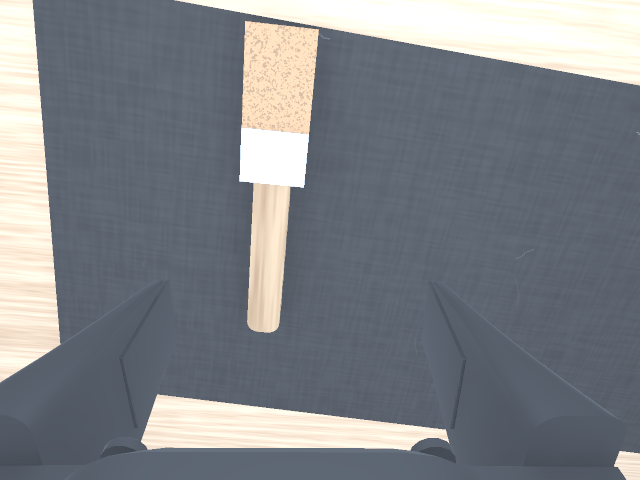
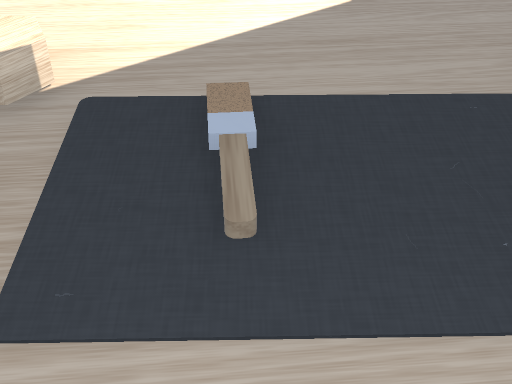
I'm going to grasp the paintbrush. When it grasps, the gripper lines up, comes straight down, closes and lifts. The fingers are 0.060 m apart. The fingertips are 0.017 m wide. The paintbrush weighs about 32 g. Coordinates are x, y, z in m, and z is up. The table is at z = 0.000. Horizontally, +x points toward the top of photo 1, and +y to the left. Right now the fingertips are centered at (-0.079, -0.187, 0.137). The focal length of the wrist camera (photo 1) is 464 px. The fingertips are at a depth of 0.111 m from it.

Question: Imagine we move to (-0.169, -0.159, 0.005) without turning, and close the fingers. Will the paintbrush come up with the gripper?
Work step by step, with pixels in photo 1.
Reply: Open fingertips: (209, 315) and (313, 316)
Their height above the table: 0.005 m
Way in: clear.
The fingers overlap it by 0.007 m from their tips.
Width at the pads: 0.018 m
Once gripped, the pads press on it head-on.
Weight: about 32 g
Center of mass: (273, 180), 0.082 m horizontally from the middle of where it's gripped
The pads can hold that.
Answer: Yes

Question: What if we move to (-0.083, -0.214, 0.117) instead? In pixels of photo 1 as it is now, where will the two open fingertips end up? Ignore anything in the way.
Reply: (290, 283) and (503, 284)

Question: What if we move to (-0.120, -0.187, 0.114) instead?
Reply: (210, 379) and (397, 380)
